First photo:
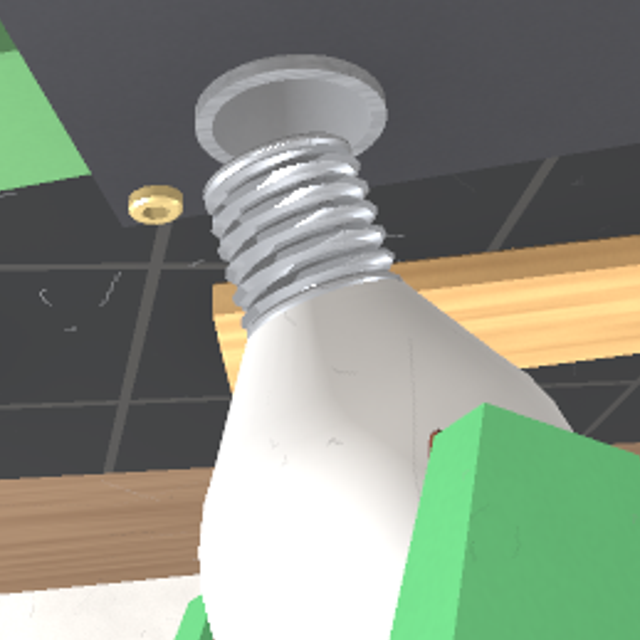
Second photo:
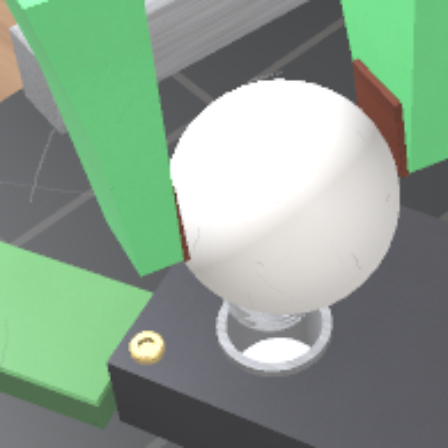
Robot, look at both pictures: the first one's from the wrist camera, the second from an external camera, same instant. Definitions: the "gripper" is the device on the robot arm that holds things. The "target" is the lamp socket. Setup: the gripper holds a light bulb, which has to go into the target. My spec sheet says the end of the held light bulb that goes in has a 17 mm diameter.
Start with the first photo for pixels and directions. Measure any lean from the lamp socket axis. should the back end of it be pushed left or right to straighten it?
left
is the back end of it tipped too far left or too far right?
right
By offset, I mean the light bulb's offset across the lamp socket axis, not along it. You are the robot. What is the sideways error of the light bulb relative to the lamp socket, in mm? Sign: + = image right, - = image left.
-2.0 mm
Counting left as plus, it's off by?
2.0 mm
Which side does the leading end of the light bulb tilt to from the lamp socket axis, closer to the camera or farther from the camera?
Closer
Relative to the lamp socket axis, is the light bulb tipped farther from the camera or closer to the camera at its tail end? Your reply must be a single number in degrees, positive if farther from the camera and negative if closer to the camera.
8.8
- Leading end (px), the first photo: [277, 169]
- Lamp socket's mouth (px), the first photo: [292, 125]
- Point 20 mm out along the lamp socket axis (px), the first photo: [305, 289]
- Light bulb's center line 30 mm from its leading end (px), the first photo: [371, 443]
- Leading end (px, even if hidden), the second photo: [268, 291]
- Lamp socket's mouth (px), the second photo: [274, 323]
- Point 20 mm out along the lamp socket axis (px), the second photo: [268, 254]
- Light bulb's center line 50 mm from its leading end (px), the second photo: [288, 164]
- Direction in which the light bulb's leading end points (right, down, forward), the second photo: [-0.09, 0.38, 0.92]
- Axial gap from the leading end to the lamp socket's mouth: 6.5 mm
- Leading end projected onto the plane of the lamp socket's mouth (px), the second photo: [270, 312]
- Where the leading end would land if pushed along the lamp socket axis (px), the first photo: [273, 118]
